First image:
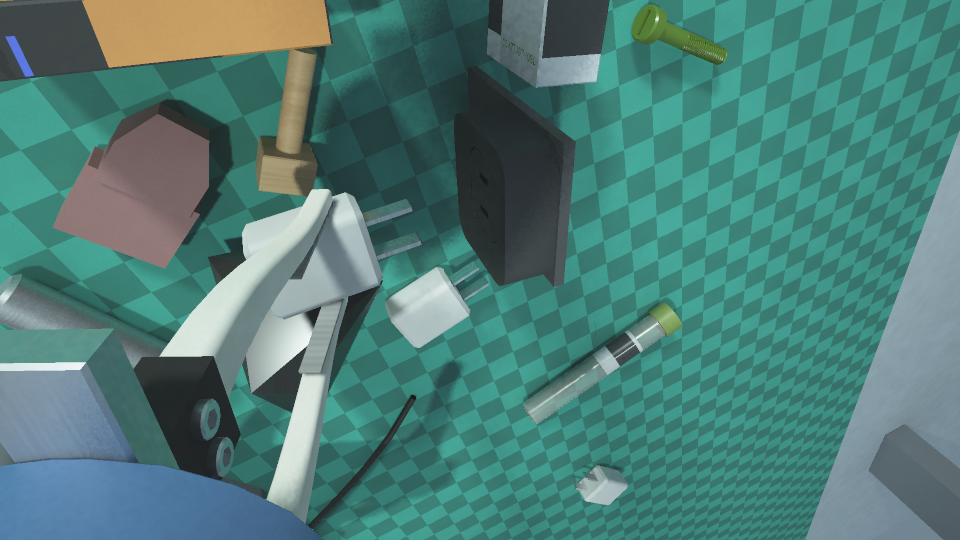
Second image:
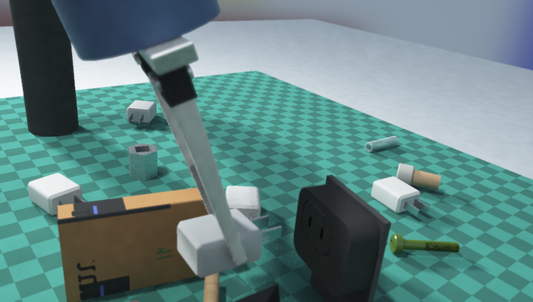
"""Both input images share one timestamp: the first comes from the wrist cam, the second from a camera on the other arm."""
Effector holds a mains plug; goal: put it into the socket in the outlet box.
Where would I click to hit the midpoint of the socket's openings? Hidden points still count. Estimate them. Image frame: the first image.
(483, 195)
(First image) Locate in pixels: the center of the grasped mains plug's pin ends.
(415, 221)
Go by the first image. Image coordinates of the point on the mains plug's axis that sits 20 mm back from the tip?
(355, 241)
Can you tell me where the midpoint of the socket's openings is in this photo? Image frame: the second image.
(315, 227)
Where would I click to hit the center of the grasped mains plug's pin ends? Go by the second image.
(274, 225)
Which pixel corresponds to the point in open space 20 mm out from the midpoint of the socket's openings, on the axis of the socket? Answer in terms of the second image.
(284, 234)
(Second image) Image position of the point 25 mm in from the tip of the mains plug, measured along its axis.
(233, 237)
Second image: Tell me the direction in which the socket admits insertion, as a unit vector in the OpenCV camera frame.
[0.90, -0.10, 0.42]
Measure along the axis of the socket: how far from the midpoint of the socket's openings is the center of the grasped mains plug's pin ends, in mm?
26.5 mm
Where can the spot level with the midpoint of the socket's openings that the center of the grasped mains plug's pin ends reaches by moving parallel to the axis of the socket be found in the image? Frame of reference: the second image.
(317, 217)
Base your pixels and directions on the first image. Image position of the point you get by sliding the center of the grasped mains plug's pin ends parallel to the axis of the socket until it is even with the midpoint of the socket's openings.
(491, 203)
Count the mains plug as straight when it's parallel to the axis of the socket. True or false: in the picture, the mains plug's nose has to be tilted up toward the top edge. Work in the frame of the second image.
False
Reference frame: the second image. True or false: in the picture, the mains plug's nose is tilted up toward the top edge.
True
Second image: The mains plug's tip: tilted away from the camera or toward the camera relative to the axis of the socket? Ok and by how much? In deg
5 degrees away
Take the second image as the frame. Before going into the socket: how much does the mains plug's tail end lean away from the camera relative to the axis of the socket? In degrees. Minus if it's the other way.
-5
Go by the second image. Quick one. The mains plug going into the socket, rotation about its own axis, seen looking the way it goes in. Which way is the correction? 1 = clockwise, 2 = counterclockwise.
1
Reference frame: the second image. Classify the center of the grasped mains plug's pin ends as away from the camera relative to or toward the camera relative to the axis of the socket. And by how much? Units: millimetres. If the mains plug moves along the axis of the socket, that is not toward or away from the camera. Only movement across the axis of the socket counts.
3.8 mm toward
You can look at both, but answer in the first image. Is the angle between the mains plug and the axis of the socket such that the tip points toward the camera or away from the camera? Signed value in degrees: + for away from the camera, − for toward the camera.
-3
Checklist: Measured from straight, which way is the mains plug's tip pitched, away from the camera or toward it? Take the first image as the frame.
The tip is pitched 3° toward the camera.
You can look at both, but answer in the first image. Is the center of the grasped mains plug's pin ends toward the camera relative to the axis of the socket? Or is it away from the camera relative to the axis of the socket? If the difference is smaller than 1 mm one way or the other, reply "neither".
toward
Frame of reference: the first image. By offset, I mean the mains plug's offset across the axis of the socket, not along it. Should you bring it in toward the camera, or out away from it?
Out away from it
